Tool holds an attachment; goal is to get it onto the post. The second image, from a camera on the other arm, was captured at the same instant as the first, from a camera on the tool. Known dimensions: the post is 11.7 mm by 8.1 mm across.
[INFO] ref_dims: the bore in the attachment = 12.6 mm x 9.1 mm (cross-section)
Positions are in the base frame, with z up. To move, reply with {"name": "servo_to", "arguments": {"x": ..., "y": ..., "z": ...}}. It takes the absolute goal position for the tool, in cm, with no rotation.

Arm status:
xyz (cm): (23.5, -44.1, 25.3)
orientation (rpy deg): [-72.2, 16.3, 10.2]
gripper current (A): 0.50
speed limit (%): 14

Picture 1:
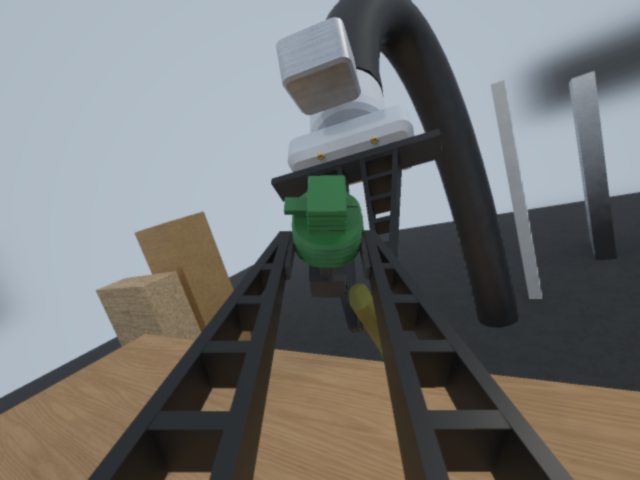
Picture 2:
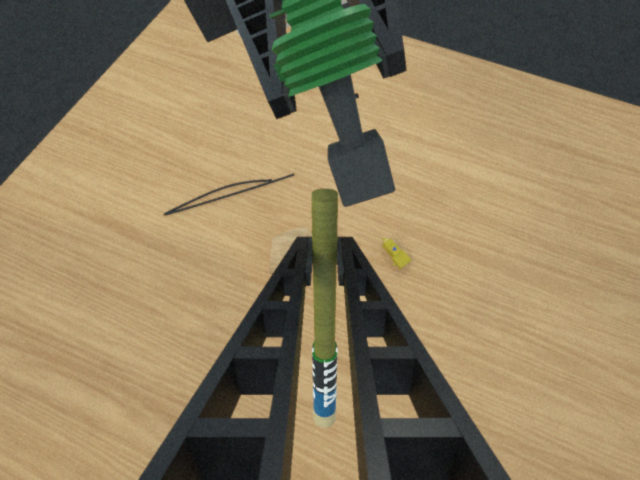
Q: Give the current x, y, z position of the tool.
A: (23.5, -44.1, 25.3)
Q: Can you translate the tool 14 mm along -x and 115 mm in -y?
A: {"name": "servo_to", "arguments": {"x": 22.1, "y": -55.6, "z": 25.3}}
